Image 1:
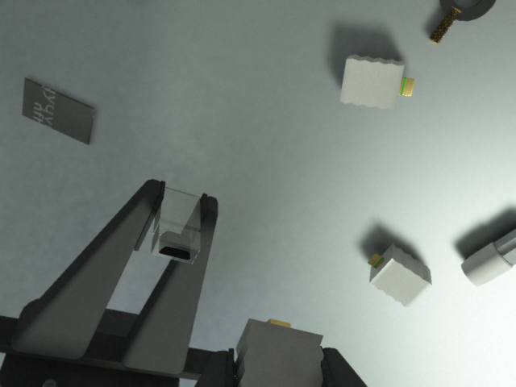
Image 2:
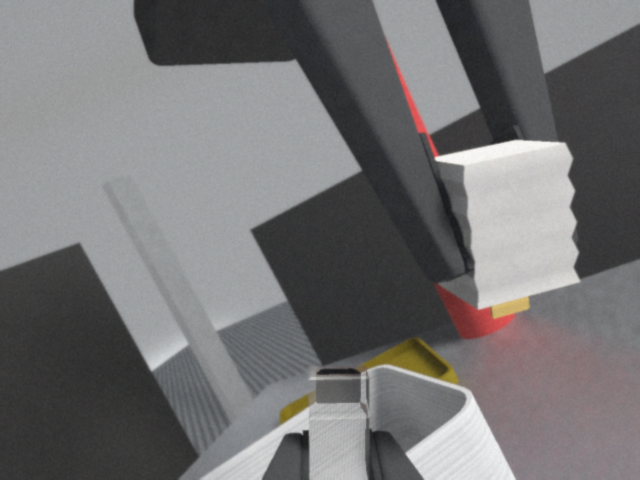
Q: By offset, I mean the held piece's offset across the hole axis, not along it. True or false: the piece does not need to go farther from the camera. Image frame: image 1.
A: True

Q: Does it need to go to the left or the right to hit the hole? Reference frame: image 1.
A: left

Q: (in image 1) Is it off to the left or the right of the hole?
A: right

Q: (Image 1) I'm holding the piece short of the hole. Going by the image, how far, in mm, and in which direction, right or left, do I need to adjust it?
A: 27 mm, left

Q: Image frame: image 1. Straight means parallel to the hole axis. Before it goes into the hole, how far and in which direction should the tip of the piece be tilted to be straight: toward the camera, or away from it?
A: 2° away from the camera

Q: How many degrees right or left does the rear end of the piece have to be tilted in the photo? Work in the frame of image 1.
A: 12° right.

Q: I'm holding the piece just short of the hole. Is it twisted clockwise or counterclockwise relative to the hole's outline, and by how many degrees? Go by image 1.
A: Counterclockwise, 12 degrees.
